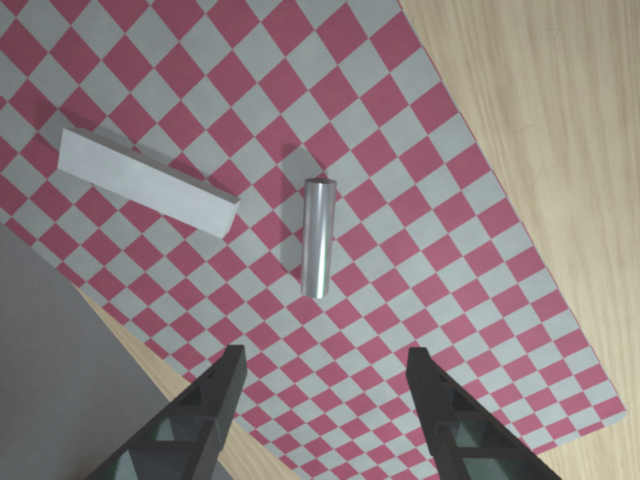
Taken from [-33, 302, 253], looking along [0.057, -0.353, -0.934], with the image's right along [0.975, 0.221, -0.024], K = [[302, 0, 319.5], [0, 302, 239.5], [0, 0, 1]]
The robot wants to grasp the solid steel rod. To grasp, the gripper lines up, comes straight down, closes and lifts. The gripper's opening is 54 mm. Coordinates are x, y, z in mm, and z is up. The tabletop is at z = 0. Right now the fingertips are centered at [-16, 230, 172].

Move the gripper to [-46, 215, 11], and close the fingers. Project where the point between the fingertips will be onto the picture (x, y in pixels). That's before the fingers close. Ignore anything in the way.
[288, 228]

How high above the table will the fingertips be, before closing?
11 mm

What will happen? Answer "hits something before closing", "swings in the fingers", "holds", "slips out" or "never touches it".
hits something before closing
